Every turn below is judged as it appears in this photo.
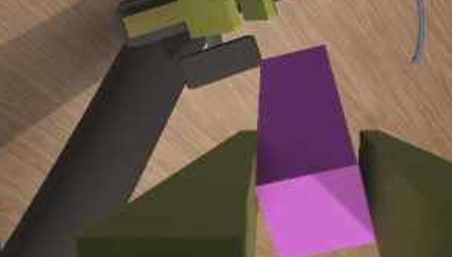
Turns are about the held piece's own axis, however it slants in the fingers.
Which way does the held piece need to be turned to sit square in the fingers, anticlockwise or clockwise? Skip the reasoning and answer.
clockwise

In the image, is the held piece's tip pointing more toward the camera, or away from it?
away

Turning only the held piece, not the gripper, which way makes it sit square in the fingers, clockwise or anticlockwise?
clockwise
